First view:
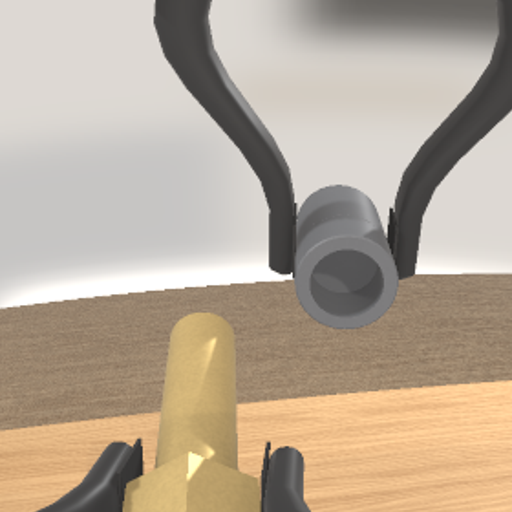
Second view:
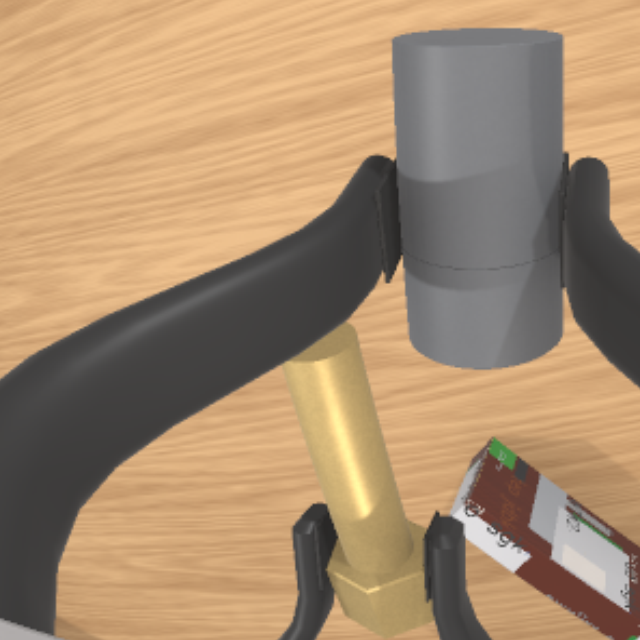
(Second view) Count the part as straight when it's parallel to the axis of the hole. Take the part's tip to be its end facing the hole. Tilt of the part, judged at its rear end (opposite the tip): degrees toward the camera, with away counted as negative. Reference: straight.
-2°
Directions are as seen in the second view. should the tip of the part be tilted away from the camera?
yes
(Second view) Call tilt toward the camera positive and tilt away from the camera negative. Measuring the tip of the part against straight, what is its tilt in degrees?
+2°
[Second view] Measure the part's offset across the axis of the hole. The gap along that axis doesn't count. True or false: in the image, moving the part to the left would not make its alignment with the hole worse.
False
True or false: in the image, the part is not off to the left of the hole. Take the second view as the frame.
False
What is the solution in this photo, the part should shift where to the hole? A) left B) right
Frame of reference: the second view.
B
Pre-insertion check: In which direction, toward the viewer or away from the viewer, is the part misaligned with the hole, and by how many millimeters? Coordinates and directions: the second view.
Away from the viewer, 19 mm
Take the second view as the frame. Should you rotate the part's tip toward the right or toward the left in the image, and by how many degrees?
Toward the right, 6°
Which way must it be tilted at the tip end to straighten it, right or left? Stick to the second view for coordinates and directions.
right
